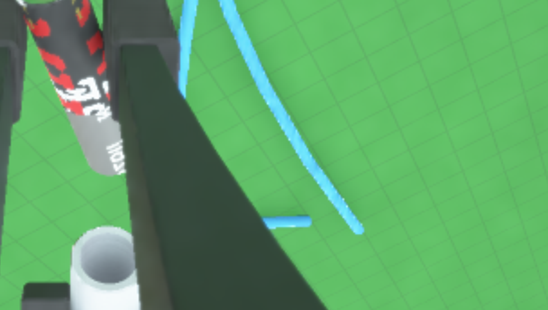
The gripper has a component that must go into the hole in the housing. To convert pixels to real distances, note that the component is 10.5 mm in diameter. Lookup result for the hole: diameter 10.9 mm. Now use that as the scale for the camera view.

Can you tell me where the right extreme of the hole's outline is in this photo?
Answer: (137,259)

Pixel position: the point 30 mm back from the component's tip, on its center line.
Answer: (71,43)

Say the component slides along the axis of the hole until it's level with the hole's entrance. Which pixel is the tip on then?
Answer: (111,210)

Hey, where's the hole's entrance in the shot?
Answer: (108,257)

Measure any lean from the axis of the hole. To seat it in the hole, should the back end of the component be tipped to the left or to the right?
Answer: right

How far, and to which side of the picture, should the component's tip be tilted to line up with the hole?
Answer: 15° to the left

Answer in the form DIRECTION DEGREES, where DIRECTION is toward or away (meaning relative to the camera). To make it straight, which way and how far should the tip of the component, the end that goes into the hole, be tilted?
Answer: toward 6

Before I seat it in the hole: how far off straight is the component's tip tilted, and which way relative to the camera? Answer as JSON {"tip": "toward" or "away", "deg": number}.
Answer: {"tip": "away", "deg": 6}

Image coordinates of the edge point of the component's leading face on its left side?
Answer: (88,154)

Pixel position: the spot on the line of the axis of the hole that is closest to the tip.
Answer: (110,199)

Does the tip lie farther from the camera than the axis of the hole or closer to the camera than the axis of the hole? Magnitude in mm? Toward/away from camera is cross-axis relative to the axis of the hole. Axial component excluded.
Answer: farther, 10.6 mm

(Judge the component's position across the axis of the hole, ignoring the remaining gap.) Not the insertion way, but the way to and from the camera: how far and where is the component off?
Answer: 10.6 mm too far from the camera

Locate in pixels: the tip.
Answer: (114,152)
